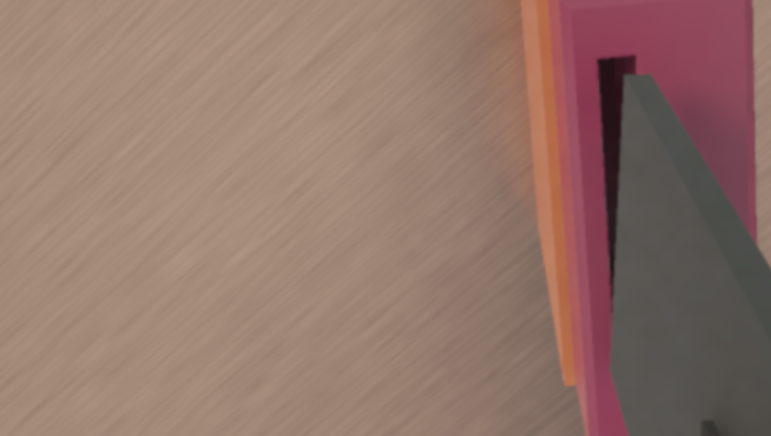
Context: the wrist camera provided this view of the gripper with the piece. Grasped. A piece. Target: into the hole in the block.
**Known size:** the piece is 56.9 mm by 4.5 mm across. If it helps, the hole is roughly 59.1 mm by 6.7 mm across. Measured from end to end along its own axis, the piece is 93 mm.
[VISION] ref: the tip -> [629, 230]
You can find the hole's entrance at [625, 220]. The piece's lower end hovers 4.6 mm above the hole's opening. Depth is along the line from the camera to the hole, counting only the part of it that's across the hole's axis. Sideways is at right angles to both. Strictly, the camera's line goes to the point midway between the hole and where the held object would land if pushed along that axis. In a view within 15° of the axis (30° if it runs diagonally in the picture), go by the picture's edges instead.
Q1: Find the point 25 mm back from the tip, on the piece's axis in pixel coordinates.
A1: [655, 296]

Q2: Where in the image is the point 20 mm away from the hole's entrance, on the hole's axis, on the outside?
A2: [640, 257]

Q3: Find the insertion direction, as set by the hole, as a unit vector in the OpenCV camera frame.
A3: [-0.03, -0.31, 0.95]

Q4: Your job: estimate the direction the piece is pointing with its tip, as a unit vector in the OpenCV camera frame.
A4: [-0.07, -0.41, 0.91]

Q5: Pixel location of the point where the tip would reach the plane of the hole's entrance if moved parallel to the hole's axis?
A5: [625, 222]

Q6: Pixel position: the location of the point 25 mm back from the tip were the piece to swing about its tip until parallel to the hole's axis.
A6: [649, 280]

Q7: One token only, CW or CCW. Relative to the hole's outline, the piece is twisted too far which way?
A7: CW

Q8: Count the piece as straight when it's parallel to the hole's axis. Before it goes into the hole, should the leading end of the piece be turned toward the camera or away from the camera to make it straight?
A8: away

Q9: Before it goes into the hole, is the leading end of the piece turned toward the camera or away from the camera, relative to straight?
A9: toward
